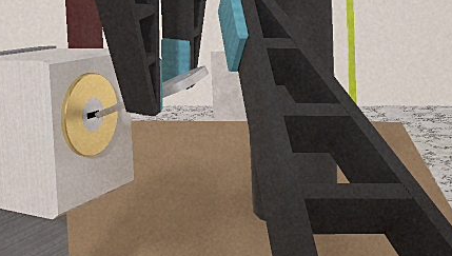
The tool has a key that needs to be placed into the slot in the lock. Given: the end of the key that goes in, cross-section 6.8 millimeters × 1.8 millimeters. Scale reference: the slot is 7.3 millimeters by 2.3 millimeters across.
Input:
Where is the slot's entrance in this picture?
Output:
(93, 114)
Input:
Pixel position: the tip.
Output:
(97, 115)
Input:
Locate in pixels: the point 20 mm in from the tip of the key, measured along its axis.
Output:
(136, 99)
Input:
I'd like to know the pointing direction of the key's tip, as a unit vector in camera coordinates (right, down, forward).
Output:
[-0.76, 0.34, 0.56]
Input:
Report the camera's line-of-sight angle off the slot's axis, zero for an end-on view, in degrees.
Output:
51
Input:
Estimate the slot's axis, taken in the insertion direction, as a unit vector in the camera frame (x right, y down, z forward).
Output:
[-0.83, 0.01, 0.56]
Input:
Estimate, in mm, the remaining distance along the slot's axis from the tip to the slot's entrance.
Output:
1.9 mm
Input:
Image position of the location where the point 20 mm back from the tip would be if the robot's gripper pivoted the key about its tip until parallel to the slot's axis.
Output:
(140, 118)
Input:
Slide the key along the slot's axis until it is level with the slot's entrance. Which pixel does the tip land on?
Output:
(93, 114)
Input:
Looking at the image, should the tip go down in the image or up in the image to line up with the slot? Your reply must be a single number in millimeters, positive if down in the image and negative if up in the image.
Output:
0.0
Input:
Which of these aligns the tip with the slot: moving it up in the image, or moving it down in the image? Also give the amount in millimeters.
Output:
0.0 mm
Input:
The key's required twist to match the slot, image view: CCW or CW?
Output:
CW
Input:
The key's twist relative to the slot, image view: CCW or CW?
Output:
CCW
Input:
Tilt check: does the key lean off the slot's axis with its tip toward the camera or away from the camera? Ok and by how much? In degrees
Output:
5 degrees away
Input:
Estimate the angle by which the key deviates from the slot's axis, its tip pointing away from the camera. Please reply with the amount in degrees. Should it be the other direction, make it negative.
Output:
+5
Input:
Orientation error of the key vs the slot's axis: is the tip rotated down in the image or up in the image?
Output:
down
